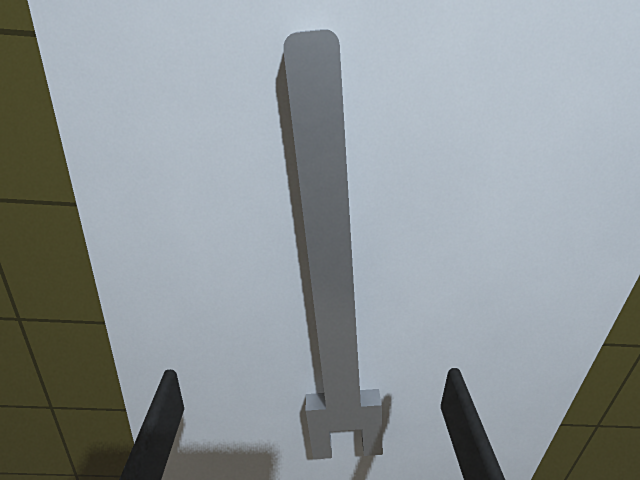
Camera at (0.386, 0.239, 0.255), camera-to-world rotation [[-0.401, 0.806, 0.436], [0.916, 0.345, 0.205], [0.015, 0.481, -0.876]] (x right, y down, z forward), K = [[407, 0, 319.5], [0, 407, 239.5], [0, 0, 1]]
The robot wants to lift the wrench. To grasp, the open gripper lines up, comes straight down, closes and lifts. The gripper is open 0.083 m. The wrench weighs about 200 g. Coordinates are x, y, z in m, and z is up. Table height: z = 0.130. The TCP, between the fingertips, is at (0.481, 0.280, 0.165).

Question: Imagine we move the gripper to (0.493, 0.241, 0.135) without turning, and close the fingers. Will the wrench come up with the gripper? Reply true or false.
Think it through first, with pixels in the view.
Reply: Open fingertips: (95, 317) and (316, 316)
Their height above the table: 0.005 m
Way in: a finger hits the wrench at (319, 338).
Answer: false

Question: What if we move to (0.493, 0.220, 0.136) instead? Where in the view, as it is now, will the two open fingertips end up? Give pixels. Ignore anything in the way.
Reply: (34, 300) and (264, 300)
